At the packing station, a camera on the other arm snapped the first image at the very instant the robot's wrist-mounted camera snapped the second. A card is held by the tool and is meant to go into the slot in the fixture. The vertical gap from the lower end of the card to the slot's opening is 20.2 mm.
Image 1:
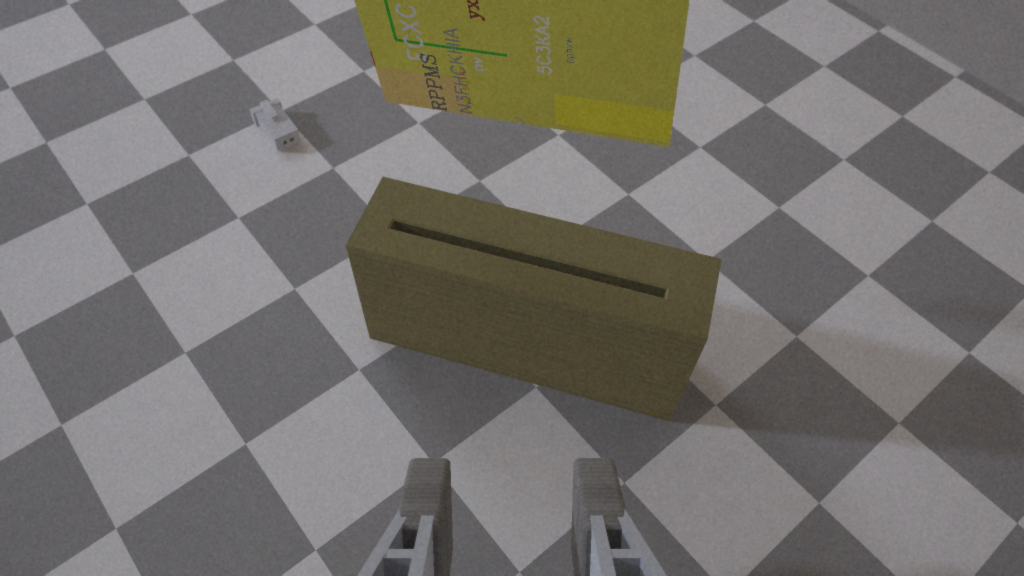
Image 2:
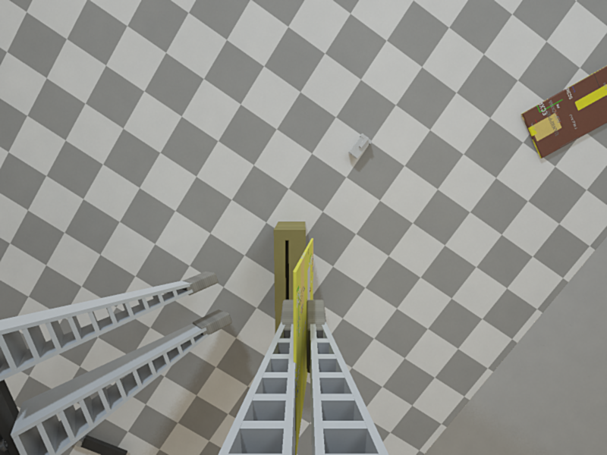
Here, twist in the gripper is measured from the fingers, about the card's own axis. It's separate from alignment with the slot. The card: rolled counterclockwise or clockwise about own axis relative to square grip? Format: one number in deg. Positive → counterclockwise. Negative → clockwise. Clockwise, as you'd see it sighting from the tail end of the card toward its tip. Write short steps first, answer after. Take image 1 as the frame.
Across its tip, its midline runs from [393, 101] to [661, 144]
Square in the fingers, that would run from [393, 102] to [661, 144]
So it's rolled about 0°
Answer: 0
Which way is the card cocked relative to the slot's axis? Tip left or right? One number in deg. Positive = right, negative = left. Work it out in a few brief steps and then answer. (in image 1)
Tip at [522, 122]
20 mm back along its center line: [513, 35]
If it were straight, that would be at [526, 30]
The difference has a component of 13.0 px left
At about 6.2 px/mm, that's 13.0 / 6.2 = 2.1 mm
Its tail end leans asin(2.1 / 20) = 6° that way, so its tip points right
Answer: 6
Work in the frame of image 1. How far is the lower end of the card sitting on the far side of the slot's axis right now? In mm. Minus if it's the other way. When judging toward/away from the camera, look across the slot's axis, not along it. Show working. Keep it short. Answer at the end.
Image 1: tip at [522, 122], slot at [525, 257]
Image 2: tip at [312, 287], slot at [287, 285]
Let g be the gap along the axis, d the offset away from image 1's camera, and s the offset to the right in image 1
s ≈ -1.9 mm
In image 1 it looks 24.6 mm out along the axis: 0.6 g + 0.8 d + 0.01 s = 24.6
In image 2 it looks 13.7 mm across the axis (right is positive): 0.92 d + 0.38 s = 13.7
Solving: g = 20.1 mm, d = 15.7 mm
Answer: 15.7
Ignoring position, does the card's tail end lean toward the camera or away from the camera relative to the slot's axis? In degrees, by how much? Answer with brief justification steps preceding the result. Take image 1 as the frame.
If it were straight, the card would be seen about 47° from end-on
It's seen about 44° from end-on
Its tail end leans 47 - 44 = 3° toward the camera, so its tip points away from the camera
Answer: 3° toward
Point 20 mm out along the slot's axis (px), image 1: [529, 187]
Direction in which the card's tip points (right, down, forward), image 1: [0.08, 0.52, 0.85]
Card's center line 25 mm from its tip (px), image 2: [309, 301]
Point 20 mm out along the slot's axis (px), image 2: [285, 297]
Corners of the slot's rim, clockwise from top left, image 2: [285, 240], [288, 240], [289, 327], [285, 327]
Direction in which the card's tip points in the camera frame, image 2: [0.08, -0.07, 0.99]
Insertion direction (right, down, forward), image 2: [0.00, -0.16, 0.99]
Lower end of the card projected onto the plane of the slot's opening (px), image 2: [311, 276]
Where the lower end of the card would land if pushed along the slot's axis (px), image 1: [518, 195]
